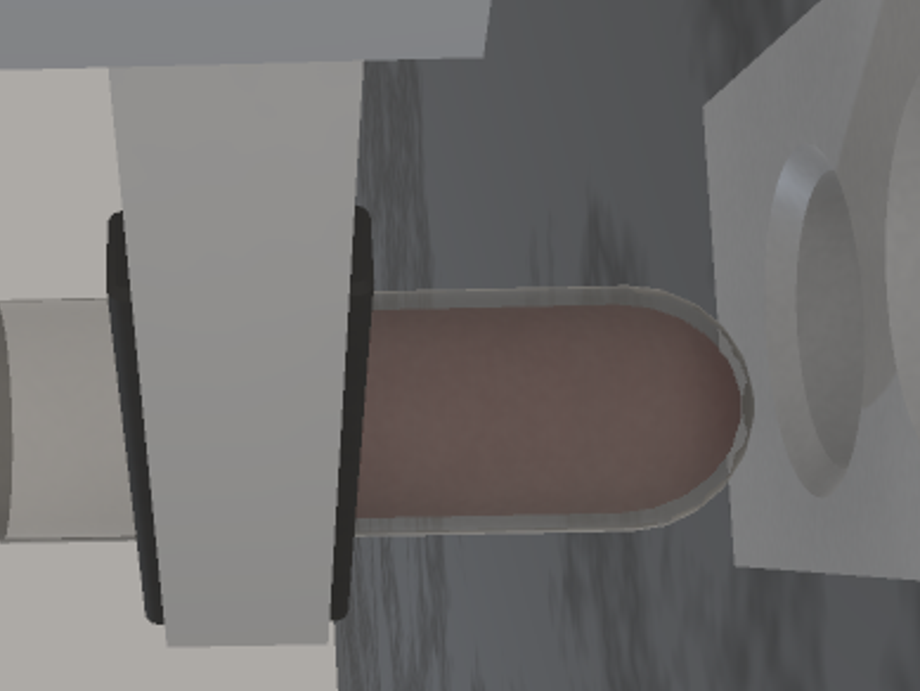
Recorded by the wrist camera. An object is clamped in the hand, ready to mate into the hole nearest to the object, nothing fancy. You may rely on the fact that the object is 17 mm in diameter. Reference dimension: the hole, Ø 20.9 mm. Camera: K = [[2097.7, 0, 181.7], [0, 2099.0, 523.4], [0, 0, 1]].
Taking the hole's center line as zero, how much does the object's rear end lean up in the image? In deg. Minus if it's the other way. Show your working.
Tip at (748, 406)
30 mm back along its center line: (314, 415)
If it were straight, that would be at (315, 436)
The difference has a component of 20.6 px up in the image
At about 14.38 px/mm, that's 20.6 / 14.38 = 1.4 mm
Its rear end leans asin(1.4 / 30) = 3° that way, so its tip points down in the image
Answer: 3
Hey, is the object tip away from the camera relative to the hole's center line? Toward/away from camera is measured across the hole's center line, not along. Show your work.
Tip at (748, 406), hole at (810, 322)
Gap along the axis ≈ 5.0 mm
Pushed straight in, it lands at (821, 401)
Its miss has a component of 6.8 px toward the camera
Scale that way ≈ 4.03 px/mm
Offset = 6.8 / 4.03 = 1.7 mm
Answer: No
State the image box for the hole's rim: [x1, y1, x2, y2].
[771, 171, 855, 470]
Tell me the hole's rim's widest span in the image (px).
299 px
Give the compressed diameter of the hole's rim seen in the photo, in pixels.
83 px
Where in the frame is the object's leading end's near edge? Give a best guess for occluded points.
(754, 406)
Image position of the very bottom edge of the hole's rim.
(818, 470)
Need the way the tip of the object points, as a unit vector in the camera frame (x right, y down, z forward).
[1.00, -0.02, -0.03]
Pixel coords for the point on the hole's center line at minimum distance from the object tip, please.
(738, 327)
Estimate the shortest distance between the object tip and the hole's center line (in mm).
5.8 mm
